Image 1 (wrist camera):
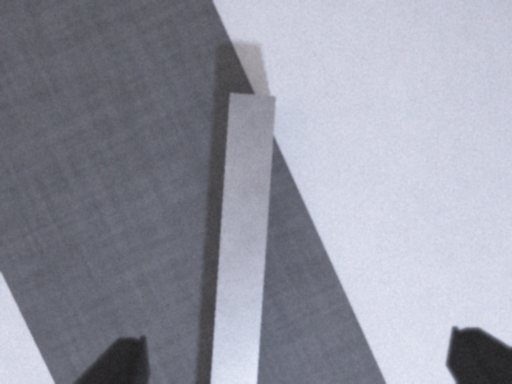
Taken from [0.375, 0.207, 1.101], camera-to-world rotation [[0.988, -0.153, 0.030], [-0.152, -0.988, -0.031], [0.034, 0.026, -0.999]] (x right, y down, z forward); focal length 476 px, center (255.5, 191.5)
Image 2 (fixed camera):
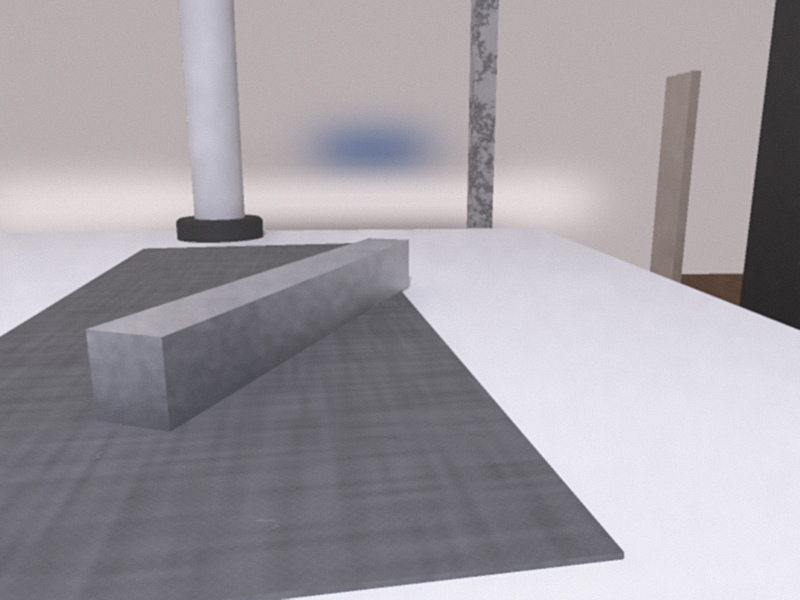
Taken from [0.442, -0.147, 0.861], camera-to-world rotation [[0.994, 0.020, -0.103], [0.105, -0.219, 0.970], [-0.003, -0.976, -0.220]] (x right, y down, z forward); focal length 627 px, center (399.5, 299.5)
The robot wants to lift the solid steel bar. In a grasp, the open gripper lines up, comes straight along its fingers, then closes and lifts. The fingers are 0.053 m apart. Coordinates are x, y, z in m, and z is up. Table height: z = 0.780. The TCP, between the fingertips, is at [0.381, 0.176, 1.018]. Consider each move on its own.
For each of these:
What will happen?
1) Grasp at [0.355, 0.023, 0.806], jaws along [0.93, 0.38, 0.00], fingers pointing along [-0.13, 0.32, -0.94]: It slips out as the fingers close.
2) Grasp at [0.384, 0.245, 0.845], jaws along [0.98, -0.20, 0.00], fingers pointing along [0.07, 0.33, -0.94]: The fingers miss it, and close on air.
